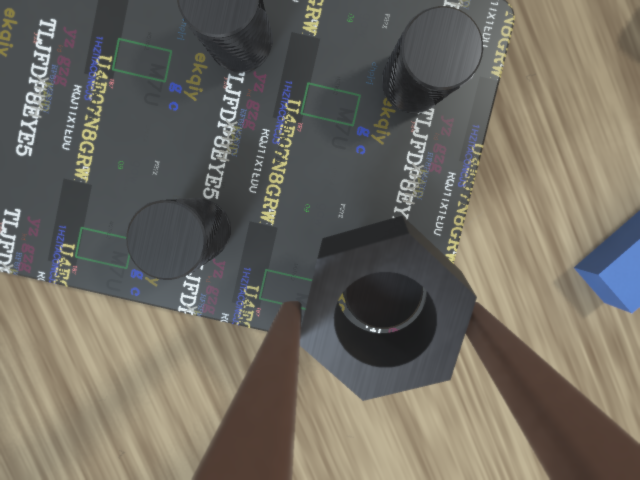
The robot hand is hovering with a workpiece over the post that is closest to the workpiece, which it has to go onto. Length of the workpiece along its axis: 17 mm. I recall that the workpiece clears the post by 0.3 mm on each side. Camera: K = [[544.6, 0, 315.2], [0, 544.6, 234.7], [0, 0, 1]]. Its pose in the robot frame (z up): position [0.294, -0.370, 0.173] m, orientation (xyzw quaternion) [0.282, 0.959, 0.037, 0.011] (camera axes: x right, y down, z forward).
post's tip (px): [383, 290]
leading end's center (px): [381, 291]
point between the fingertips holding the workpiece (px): [379, 311]
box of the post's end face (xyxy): [346, 253, 421, 327]
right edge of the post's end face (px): [421, 290]
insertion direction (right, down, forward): [0.00, -0.08, 1.00]
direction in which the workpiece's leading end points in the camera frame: [0.08, -0.24, 0.97]
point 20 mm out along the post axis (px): [396, 307]
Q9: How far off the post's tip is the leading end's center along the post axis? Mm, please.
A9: Hard to tell from nearly end-on: about 2 to 17 mm. A look from the side would help.
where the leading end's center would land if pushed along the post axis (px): [378, 287]
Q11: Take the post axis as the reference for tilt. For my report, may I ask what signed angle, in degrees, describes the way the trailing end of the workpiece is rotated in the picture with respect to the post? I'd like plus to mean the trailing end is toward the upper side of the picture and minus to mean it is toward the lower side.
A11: -10°
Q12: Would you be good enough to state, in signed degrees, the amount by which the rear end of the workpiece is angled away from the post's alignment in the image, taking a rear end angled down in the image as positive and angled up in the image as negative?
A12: +10°
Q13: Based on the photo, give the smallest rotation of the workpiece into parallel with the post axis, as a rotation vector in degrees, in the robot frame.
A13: [6, -9, 0]
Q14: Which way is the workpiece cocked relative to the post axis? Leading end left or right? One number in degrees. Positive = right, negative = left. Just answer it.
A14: 4
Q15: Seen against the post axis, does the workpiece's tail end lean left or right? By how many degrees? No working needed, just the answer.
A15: 4° left
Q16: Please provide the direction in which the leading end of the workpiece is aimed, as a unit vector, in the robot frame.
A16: [-0.15, -0.10, -0.98]
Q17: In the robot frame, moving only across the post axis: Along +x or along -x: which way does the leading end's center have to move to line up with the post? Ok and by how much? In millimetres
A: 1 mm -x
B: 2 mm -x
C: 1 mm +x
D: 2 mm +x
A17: A
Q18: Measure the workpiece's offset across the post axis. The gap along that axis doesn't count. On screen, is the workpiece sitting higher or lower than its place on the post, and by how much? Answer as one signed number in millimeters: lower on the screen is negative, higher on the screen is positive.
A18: +1 mm
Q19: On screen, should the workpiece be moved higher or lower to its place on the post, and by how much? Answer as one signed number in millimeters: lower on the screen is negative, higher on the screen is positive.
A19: -1 mm
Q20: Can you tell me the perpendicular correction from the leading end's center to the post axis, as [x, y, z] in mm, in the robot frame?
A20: [-0.7, 1.3, 0.0]
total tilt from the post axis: 11°
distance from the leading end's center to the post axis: 1 mm
